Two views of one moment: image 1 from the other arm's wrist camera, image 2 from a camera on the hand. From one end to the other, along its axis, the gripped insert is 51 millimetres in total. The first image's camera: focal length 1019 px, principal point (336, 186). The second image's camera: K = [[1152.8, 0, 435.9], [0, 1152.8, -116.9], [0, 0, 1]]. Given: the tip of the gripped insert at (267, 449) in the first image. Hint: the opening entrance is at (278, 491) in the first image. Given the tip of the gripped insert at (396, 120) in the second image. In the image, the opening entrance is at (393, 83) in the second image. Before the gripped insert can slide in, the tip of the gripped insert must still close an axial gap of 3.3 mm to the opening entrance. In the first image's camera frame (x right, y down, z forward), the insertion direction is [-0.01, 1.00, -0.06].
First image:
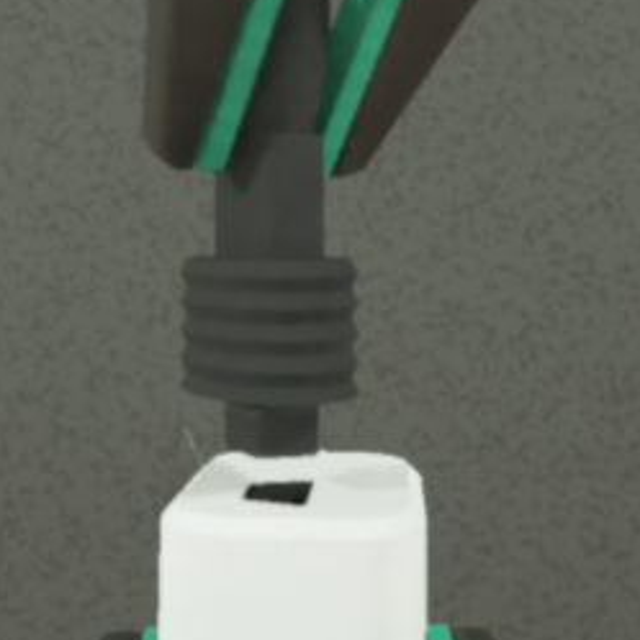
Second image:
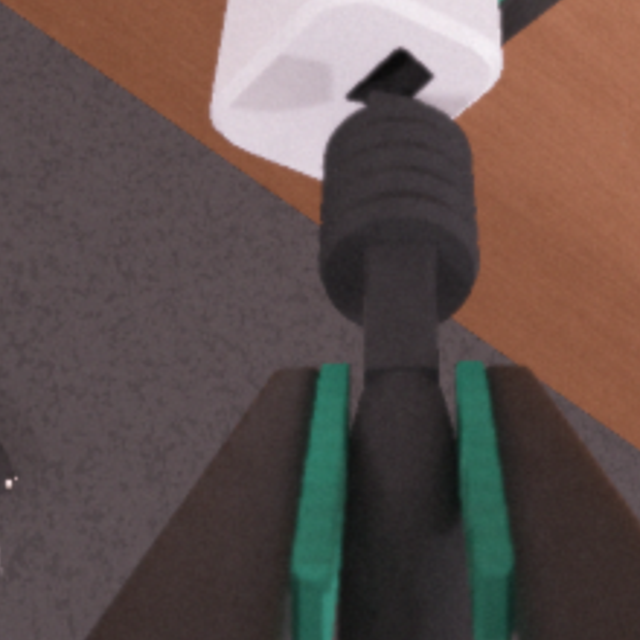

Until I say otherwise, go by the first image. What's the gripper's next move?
Roll the gripped insert 35 degrees clockwise, as seen from its tail end. Move the gripped insert 1.0 mm to the right and 1.1 mm toward the viewer. Then guide it straight in.

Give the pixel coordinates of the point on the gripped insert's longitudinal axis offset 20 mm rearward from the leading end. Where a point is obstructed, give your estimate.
(267, 216)

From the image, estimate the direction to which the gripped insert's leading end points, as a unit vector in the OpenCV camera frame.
[0.00, 1.00, -0.04]

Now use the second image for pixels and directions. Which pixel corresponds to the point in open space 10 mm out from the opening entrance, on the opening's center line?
(392, 172)

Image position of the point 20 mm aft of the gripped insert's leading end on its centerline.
(400, 319)

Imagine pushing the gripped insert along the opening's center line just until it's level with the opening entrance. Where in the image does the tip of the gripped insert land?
(397, 92)

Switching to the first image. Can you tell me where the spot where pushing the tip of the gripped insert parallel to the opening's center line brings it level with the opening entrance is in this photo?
(266, 488)
